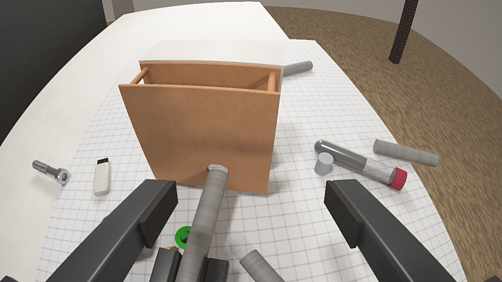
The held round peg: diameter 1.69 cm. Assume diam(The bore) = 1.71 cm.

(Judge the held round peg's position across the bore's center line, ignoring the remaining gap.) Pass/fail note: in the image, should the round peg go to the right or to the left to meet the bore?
To the left

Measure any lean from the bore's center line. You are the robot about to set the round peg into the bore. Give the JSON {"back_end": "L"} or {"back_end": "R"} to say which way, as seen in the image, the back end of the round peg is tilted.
{"back_end": "L"}

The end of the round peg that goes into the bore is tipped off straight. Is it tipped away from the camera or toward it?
toward

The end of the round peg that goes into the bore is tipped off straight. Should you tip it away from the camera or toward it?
away

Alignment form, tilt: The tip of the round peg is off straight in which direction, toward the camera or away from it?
The tip is off straight by 5° toward the camera.
